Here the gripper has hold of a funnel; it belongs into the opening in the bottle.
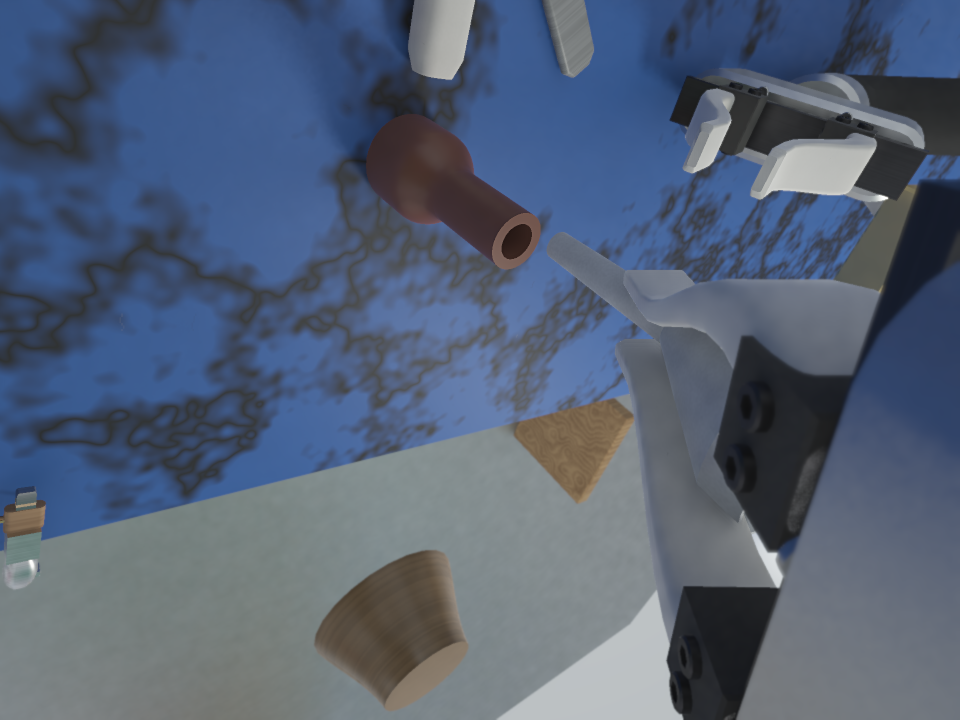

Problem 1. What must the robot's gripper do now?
Tilt the funnel's rear end 4° away from the viewer, pivoting on its tip. Shift the funnel 6.1 mm toward the bottom of the picture and 1.4 mm toward the viewer. Then slide it straight in.
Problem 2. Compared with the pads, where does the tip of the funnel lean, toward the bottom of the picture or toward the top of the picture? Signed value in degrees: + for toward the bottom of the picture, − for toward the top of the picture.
-12
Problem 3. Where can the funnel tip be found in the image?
(557, 245)
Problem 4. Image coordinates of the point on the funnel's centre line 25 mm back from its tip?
(617, 286)
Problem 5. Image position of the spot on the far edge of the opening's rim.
(526, 248)
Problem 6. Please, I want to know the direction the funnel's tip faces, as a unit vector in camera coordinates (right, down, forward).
[-0.53, -0.56, 0.63]
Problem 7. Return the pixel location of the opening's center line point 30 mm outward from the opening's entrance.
(585, 292)
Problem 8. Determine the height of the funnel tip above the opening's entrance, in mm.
12.2 mm
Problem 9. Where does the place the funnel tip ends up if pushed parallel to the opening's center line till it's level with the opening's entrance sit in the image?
(531, 226)
